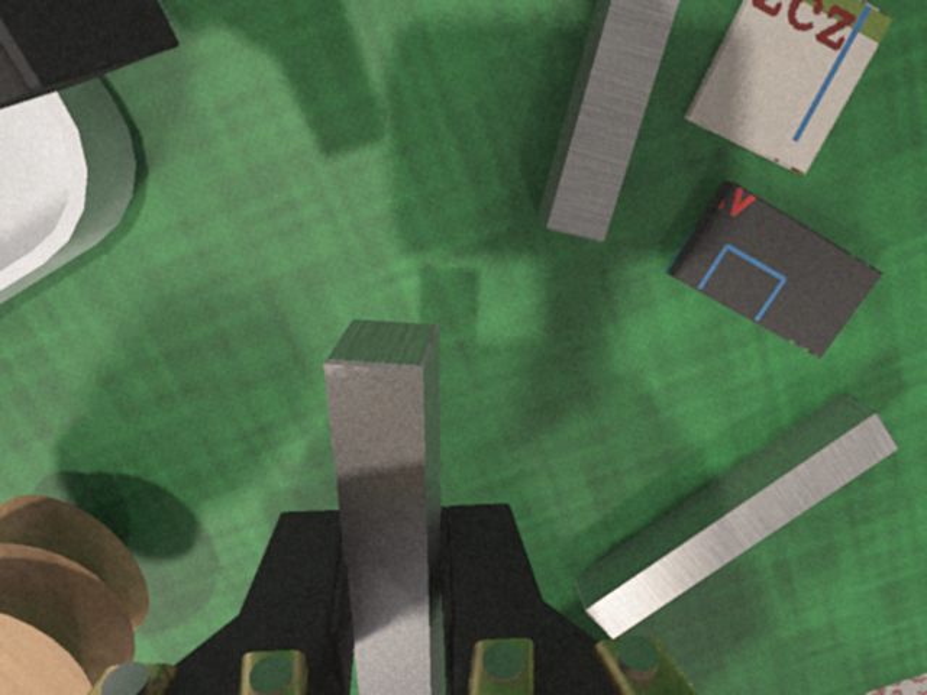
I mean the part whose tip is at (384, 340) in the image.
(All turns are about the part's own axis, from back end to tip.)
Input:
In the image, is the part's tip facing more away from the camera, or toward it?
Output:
Toward

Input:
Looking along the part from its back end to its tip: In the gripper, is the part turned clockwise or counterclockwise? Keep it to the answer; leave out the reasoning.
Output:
Counterclockwise
